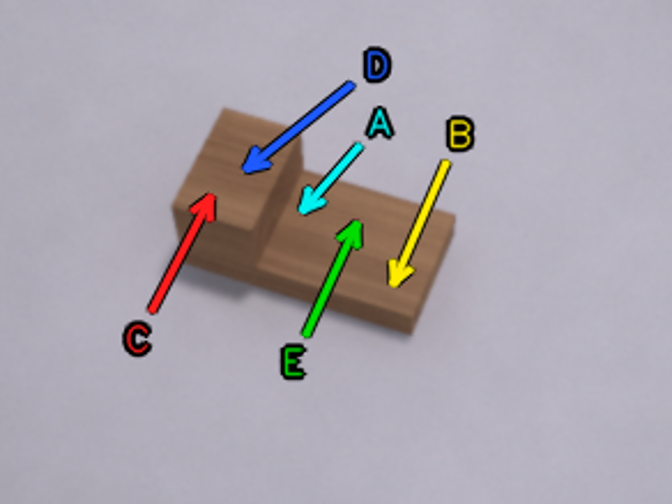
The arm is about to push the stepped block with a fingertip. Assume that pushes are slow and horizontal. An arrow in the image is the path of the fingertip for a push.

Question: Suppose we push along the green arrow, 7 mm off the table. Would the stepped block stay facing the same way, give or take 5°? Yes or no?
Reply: No
